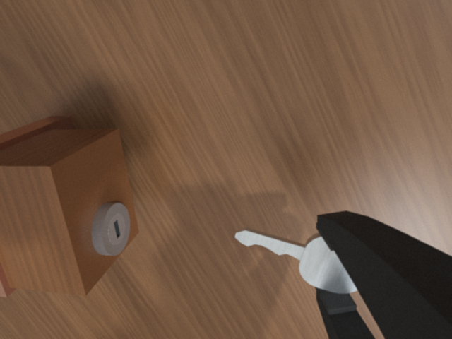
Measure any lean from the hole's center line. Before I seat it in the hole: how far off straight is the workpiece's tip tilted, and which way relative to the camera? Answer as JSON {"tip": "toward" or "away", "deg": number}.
{"tip": "toward", "deg": 10}
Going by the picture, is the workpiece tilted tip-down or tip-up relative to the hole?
tip-up
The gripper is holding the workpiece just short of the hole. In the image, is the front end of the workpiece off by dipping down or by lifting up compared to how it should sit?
up
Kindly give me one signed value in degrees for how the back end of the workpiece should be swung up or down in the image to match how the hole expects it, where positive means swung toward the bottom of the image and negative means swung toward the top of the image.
-13°
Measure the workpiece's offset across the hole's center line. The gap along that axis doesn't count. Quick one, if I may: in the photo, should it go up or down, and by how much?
Down, 1 mm
